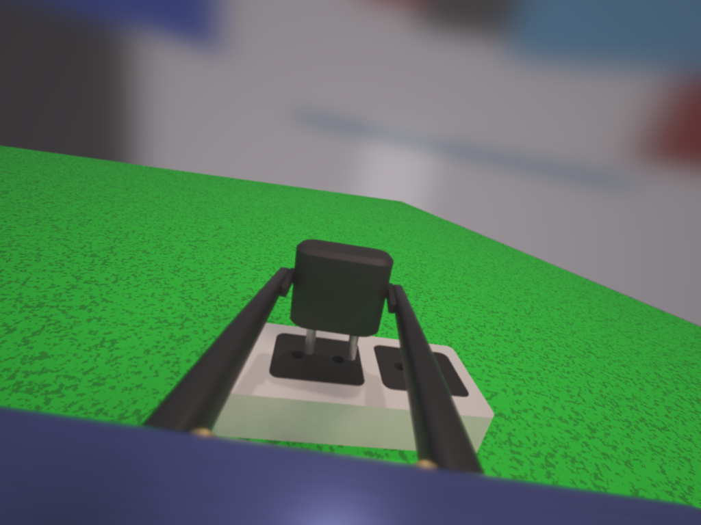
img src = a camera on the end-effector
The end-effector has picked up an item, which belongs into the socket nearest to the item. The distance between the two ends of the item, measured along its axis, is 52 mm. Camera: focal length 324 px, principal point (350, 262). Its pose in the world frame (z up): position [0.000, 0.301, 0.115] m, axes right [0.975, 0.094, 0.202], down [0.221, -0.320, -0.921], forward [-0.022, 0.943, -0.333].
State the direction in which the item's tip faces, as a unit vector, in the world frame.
[0.05, 0.05, -1.00]
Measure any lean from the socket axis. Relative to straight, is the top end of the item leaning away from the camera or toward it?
It leans 2 degrees toward the camera.
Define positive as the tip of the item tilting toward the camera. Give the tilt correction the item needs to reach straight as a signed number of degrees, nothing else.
2
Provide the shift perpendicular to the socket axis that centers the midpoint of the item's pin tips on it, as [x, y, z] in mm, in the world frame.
[-5.0, 0.5, 0.0]
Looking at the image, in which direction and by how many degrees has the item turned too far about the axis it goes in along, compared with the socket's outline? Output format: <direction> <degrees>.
clockwise 7
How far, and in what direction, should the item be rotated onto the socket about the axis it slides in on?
7 degrees counterclockwise
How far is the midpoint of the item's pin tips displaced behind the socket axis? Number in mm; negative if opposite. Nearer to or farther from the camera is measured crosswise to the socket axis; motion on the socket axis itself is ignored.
-0.7
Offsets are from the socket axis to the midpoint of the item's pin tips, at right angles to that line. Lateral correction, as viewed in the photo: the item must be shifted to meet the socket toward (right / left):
Left
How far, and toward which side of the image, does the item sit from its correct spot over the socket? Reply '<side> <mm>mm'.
right 4.9mm
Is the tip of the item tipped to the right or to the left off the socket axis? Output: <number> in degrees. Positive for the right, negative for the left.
3
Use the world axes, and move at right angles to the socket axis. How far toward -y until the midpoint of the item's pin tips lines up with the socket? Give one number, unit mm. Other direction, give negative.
-0.5
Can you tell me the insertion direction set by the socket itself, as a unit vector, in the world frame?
[0.00, 0.00, -1.00]
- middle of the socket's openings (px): (318, 357)
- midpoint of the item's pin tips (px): (329, 355)
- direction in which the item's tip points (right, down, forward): [-0.15, 0.92, 0.37]
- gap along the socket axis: 2.8 mm
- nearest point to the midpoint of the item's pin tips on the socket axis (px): (319, 352)
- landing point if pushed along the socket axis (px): (328, 360)
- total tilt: 4 deg
